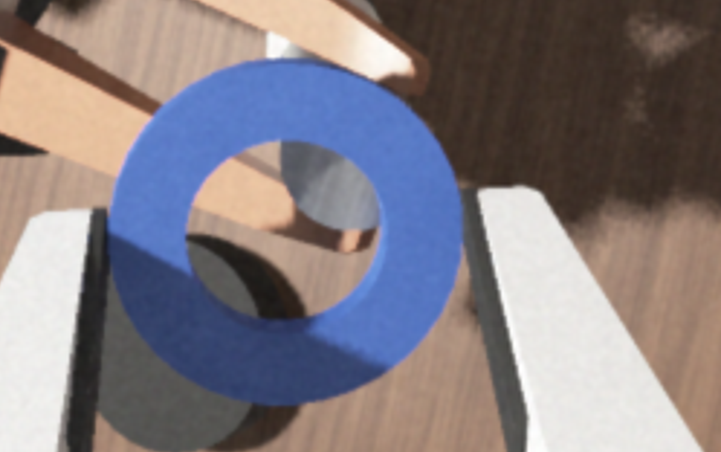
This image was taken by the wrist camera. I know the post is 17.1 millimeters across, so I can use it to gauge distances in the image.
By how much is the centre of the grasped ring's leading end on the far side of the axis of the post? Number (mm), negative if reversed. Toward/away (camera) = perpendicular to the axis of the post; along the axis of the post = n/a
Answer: 5.7

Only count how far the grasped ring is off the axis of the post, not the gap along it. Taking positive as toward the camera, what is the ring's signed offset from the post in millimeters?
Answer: -5.7 mm

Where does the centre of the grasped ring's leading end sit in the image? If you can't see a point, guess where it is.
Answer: x=283, y=226

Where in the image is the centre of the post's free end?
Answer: x=353, y=160

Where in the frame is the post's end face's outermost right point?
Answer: x=427, y=150

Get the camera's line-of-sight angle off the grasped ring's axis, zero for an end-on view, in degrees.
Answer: 18.7

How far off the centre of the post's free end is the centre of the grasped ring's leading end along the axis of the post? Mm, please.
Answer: 3.5 mm

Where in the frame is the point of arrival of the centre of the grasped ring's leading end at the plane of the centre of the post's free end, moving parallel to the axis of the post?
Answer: x=282, y=217
